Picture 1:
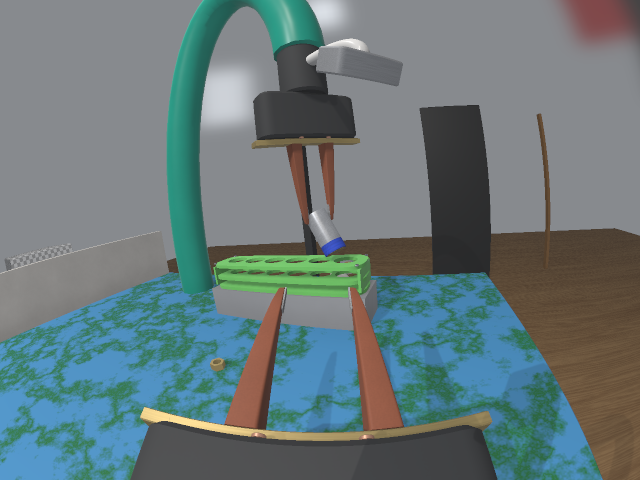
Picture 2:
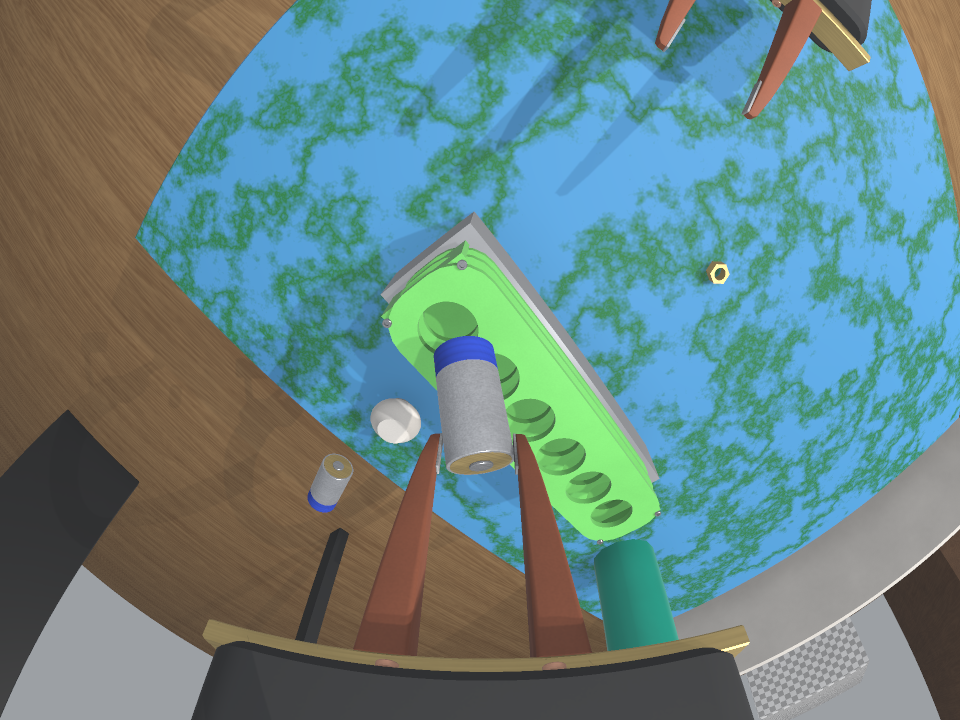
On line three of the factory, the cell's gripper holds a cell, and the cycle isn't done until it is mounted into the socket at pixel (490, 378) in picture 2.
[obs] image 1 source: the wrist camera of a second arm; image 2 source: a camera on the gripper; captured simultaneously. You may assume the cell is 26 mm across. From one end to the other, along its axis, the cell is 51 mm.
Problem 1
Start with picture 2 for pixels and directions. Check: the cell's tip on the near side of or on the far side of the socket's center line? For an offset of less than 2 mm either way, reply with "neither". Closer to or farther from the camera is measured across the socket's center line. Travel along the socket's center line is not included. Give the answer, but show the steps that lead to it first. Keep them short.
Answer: Picture 2: tip at [463, 353], socket at [490, 378]
Picture 1: tip at [336, 251], socket at [320, 260]
Let g be the gap along the axis, d the offset away from picture 2's camera, and s the offset to the right in picture 2
s ≈ -12.9 mm
In picture 2 it looks -10.5 mm out along the axis: 0.52 g + 0.85 d + 0.05 s = -10.5
In picture 1 it looks 7.3 mm out along the axis: 0.97 g + 0.21 d - 0.09 s = 7.3
Solving: g = 10.2 mm, d = -17.8 mm
Answer: near side

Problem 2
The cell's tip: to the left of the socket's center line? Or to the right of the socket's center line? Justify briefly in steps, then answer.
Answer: Tip at [463, 353], socket at [490, 378]
Gap along the axis ≈ 10.2 mm
Pushed straight in, it lands at [465, 342]
Its miss has a component of 28.2 px left
Scale that way ≈ 2.18 px/mm
Offset = 28.2 / 2.18 = 12.9 mm
Answer: left

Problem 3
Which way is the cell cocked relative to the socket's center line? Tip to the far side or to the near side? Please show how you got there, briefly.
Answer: If it were straight, the cell would be seen about 28° from end-on
It's seen about 56° from end-on
Its rear end leans 56 - 28 = 28° to the far side, so its tip points to the near side
Answer: near side
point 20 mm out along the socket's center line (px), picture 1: [318, 243]
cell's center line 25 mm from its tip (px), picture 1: [325, 232]
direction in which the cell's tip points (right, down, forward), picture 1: [0.48, 0.86, -0.18]
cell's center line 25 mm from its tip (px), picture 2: [471, 405]
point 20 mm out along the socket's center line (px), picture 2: [489, 402]
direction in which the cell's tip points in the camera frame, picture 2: [-0.15, -0.84, 0.53]
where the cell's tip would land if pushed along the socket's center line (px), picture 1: [337, 260]
